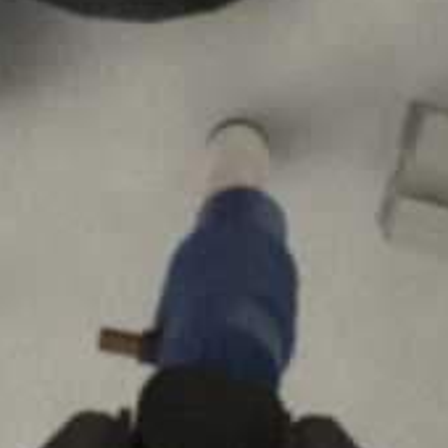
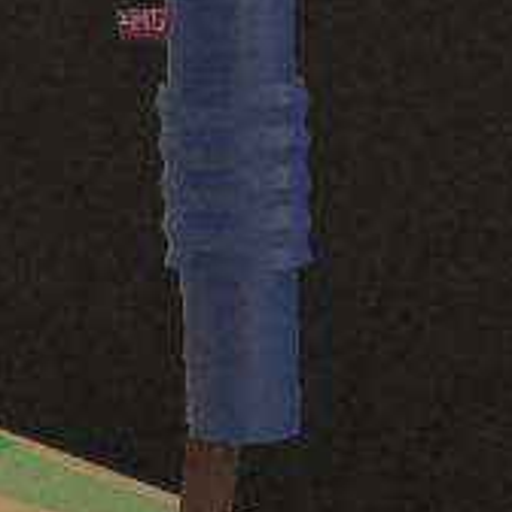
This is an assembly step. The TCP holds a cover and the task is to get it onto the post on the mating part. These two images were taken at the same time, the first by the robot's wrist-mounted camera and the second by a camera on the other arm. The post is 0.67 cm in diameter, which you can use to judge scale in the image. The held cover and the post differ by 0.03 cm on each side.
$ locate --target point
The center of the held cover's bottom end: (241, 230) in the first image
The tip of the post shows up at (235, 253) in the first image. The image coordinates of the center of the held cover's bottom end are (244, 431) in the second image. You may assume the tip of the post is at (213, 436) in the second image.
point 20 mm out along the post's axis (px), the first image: (235, 282)
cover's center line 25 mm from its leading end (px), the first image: (231, 292)
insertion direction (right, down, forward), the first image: [-0.01, -0.35, 0.94]
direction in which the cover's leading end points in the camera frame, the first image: [0.05, -0.49, 0.87]
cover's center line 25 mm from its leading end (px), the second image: (237, 231)
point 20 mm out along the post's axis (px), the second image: (231, 282)
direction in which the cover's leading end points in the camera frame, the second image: [0.02, 0.93, 0.37]
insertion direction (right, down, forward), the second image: [-0.14, 0.90, 0.42]
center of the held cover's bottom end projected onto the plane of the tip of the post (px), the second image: (243, 442)
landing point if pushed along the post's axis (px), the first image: (241, 228)

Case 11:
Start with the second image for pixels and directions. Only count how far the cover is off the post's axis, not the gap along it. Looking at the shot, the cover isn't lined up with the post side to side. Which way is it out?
Right

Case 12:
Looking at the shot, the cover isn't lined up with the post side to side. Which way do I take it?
Left

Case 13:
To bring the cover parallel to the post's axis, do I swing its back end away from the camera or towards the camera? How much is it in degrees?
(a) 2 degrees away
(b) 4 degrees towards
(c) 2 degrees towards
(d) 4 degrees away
b

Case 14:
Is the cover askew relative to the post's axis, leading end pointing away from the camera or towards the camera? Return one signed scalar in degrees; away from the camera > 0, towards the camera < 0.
-4

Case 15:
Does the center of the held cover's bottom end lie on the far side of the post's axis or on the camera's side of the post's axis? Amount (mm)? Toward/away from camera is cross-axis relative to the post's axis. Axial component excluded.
1.0 mm to the camera's side

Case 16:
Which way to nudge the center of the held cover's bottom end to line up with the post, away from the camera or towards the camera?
away

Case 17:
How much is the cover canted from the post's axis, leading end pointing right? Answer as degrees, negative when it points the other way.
9
